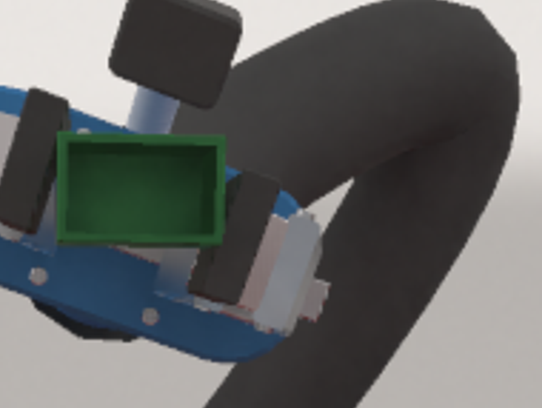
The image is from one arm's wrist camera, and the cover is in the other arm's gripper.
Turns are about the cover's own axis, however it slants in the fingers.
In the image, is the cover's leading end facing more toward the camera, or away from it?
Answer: Toward

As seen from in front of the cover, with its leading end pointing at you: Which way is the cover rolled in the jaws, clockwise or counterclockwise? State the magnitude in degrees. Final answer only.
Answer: Counterclockwise, 18°
